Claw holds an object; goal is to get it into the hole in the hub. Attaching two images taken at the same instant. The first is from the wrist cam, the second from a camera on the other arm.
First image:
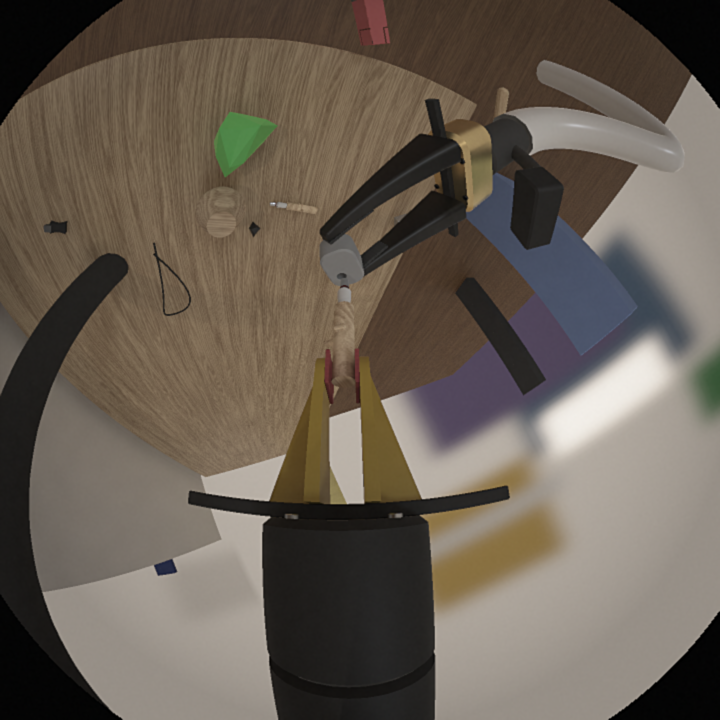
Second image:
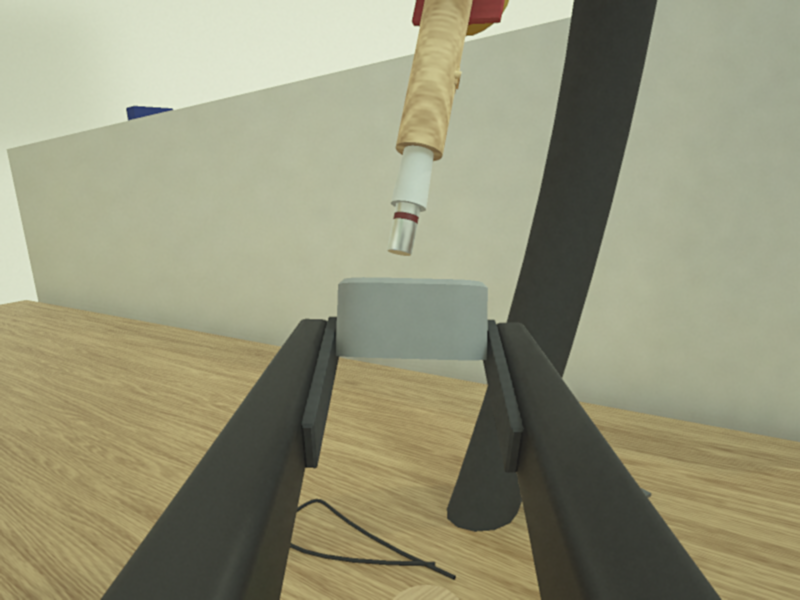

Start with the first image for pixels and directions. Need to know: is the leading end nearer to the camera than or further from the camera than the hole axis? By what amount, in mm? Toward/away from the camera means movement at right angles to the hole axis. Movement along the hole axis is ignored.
nearer, 2.7 mm

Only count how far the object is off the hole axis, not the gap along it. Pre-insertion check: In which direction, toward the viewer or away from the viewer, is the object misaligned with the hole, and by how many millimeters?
Toward the viewer, 2.7 mm

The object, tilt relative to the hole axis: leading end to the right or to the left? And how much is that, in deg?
right, 5°

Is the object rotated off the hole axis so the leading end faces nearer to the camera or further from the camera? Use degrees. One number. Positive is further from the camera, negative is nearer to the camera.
8

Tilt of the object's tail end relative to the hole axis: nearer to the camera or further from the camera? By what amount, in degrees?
nearer, 8°

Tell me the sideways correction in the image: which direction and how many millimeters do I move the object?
Left, 1.4 mm

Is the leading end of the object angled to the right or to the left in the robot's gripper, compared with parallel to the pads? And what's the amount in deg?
0°
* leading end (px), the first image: (344, 281)
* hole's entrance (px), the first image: (341, 276)
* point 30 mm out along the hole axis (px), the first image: (346, 314)
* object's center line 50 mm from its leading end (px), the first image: (343, 347)
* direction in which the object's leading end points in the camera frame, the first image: [-0.04, -0.83, 0.55]
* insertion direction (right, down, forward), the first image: [-0.14, -0.89, 0.42]
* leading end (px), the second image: (399, 252)
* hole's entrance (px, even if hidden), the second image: (388, 283)
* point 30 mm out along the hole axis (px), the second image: (392, 151)
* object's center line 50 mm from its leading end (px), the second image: (440, 41)
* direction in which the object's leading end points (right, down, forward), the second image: [-0.19, 0.98, -0.10]
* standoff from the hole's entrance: 6.6 mm
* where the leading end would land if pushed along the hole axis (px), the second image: (398, 282)
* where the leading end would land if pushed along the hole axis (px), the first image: (343, 273)
